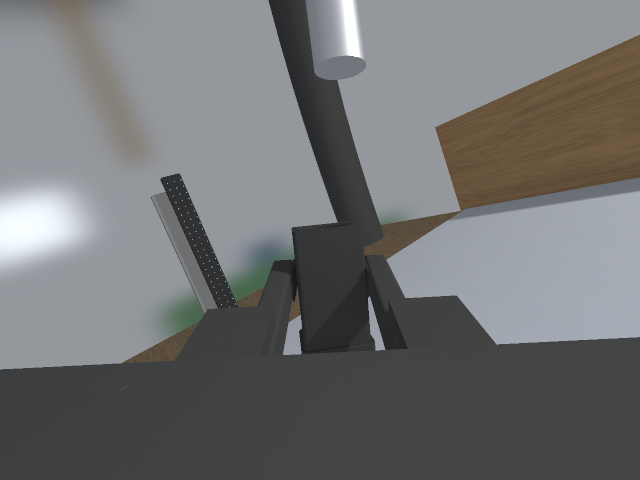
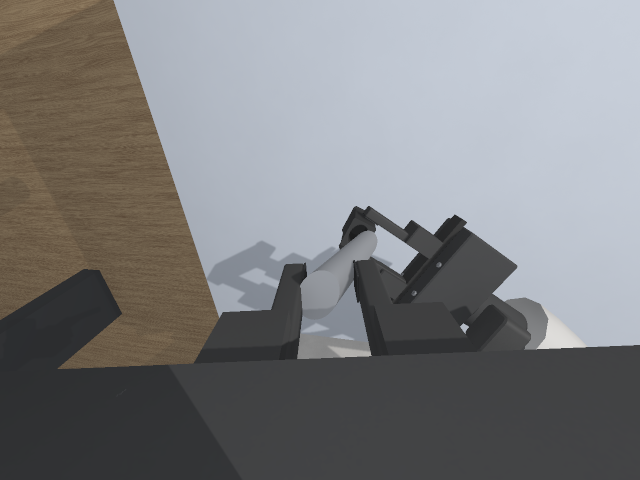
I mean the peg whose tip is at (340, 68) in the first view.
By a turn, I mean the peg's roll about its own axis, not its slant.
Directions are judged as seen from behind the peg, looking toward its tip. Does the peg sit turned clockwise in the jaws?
Yes
